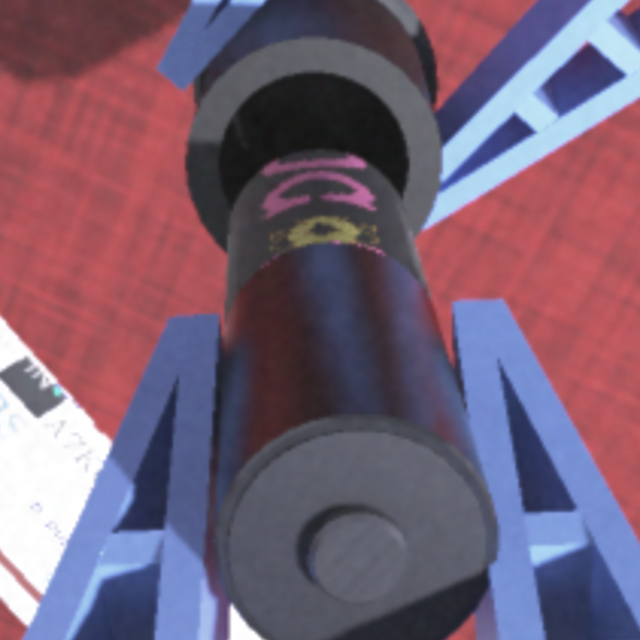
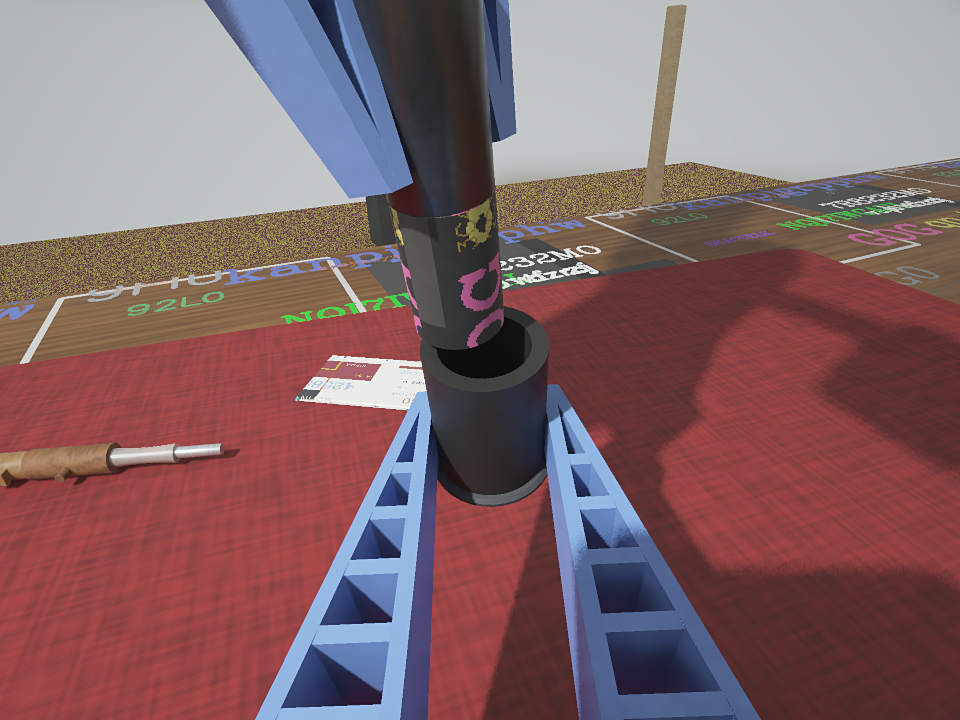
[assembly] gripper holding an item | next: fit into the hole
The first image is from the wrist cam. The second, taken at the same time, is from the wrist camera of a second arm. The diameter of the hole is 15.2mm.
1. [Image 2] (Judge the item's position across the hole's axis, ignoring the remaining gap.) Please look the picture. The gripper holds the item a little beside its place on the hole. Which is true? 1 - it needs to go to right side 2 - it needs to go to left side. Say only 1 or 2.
1

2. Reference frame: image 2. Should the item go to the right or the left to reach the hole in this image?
The right

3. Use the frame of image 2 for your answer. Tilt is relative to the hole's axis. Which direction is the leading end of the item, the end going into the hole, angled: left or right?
right

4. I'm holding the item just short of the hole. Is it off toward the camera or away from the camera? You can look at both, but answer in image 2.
It's off away from the camera.

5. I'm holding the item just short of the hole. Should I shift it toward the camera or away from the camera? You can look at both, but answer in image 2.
I should shift it toward the camera.

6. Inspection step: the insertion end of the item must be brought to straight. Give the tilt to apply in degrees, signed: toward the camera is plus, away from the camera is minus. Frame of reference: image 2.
1.6°
